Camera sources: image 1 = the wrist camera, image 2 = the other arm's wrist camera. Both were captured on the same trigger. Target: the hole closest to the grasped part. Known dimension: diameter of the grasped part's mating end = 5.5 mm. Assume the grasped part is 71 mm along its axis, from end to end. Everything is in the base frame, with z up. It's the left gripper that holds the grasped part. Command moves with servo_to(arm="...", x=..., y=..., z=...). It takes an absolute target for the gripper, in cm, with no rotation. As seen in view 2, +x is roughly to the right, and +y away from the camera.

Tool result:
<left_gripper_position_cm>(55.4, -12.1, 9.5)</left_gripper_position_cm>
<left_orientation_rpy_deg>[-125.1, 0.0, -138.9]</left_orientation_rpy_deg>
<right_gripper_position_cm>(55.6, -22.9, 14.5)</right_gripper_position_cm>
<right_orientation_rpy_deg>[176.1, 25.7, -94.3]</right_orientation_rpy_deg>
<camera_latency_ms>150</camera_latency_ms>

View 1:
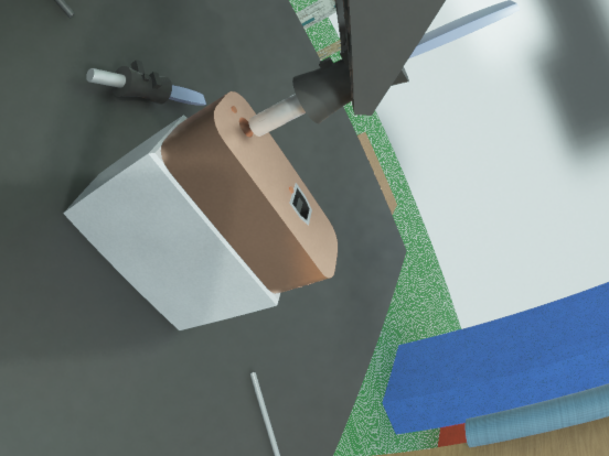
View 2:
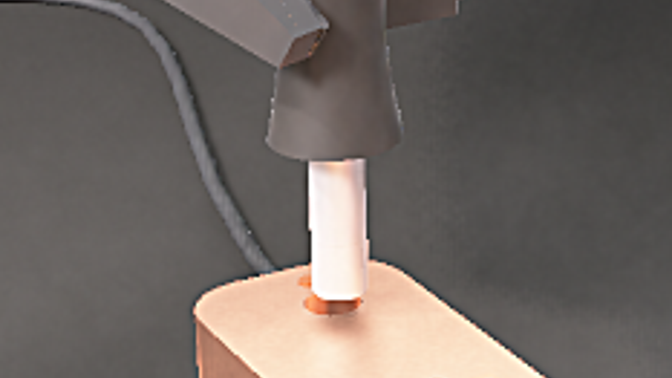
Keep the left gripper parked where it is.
servo_to(arm="left", x=55.4, y=-12.1, z=9.5)

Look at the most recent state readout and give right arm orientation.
[176.1, 25.7, -94.3]
